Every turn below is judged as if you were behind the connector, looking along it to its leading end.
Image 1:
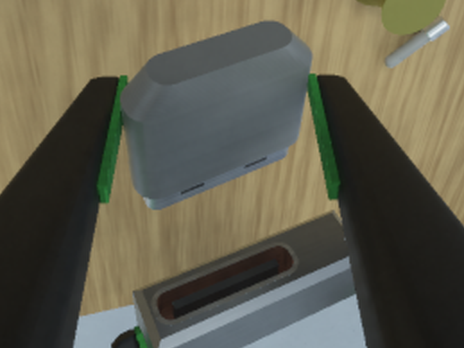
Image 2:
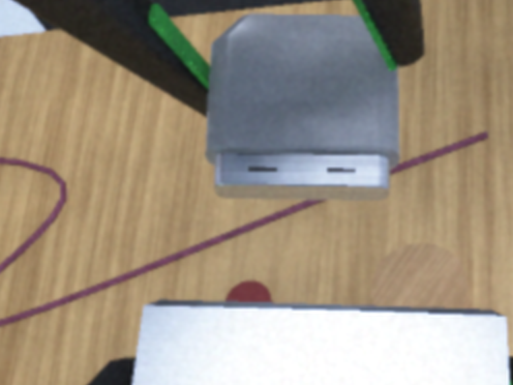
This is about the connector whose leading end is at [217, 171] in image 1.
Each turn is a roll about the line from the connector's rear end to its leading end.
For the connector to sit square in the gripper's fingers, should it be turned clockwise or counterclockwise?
Clockwise
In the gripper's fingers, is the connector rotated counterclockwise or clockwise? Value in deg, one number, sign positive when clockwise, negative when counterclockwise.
-26
